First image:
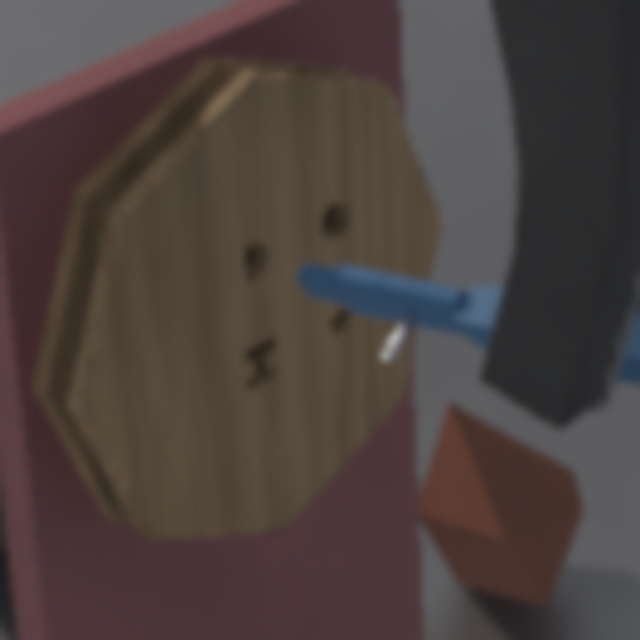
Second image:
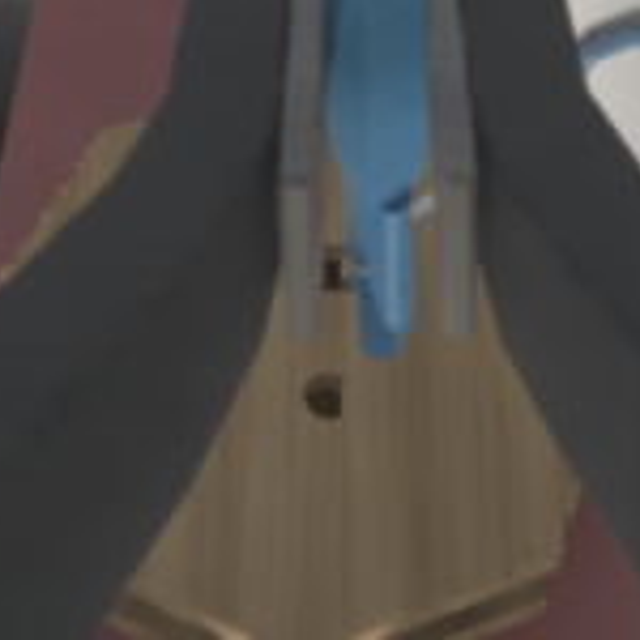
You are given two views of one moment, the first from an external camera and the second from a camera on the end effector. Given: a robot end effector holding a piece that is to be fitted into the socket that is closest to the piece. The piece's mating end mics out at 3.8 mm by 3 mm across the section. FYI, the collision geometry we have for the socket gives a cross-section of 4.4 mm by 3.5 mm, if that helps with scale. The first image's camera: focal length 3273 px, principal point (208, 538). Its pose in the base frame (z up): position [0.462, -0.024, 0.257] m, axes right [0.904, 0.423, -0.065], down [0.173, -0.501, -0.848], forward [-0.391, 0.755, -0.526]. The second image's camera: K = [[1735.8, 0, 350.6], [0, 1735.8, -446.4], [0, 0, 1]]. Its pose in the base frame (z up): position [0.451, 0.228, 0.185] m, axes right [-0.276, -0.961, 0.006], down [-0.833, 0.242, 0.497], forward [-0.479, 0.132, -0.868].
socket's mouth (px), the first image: (254, 261)
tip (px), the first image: (306, 280)
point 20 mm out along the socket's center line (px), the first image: (386, 315)
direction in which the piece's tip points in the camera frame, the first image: [-0.75, -0.21, 0.62]
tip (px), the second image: (381, 340)
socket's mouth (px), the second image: (328, 395)
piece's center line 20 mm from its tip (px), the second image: (378, 192)
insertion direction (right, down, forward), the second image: [-0.09, 0.87, 0.49]
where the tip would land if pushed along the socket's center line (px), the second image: (368, 428)
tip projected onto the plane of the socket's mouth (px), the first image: (231, 249)
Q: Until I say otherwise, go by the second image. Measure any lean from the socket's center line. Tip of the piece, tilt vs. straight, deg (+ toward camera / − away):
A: -7°
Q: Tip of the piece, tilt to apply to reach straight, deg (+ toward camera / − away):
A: 7°
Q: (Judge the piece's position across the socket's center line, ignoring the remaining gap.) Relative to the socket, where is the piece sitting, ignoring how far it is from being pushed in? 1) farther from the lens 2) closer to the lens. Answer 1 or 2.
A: 2
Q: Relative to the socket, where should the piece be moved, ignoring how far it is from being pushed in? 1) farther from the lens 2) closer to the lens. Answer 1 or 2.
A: 1
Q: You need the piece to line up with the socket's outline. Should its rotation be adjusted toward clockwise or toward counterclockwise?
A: It should be adjusted toward clockwise.
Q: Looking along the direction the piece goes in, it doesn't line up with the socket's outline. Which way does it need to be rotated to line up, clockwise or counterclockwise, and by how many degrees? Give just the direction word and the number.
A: clockwise 32
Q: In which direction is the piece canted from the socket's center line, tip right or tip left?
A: right
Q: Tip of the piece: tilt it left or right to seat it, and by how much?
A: Left by 5°
